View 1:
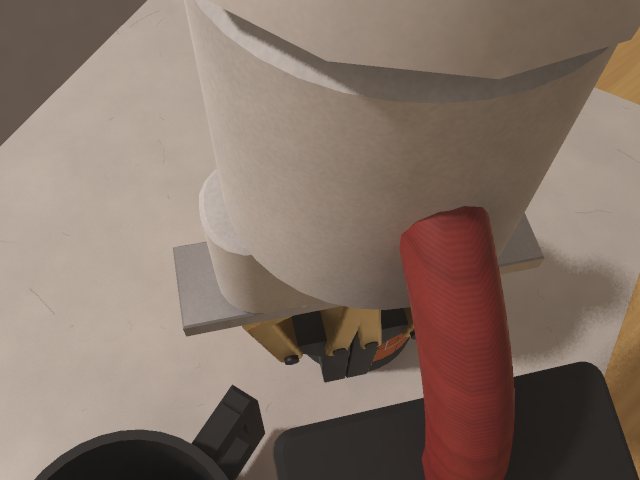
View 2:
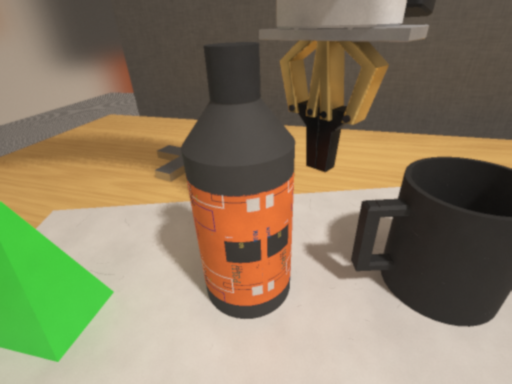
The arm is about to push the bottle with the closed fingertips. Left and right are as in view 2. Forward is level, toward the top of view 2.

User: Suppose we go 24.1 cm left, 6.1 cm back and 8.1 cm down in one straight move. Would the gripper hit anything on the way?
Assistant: Yes
